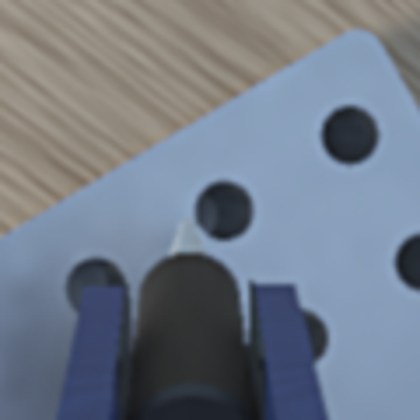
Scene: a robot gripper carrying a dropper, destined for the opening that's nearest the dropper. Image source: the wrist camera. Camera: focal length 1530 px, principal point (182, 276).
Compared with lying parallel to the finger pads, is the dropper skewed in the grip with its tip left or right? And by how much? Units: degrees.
0°
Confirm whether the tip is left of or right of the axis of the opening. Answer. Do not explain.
left
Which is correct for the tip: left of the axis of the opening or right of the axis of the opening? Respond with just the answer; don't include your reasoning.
left
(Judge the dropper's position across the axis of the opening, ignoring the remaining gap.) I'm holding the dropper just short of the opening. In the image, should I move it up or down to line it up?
up
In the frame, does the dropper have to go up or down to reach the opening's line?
It has to go up in the frame.
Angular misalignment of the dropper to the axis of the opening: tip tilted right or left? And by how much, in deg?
right, 7°
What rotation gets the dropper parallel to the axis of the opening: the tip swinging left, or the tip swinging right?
left
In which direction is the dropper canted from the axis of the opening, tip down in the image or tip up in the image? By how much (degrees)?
up, 15°
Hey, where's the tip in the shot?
(188, 223)
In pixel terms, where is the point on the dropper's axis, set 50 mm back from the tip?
(189, 317)
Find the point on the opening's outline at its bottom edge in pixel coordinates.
(224, 241)
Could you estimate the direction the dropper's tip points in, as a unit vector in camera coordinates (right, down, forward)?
[0.00, -0.28, 0.96]
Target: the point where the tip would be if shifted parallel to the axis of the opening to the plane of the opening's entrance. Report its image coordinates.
(177, 224)
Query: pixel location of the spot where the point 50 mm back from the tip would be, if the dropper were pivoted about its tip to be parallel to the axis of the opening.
(239, 216)
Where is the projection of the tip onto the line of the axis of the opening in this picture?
(237, 208)
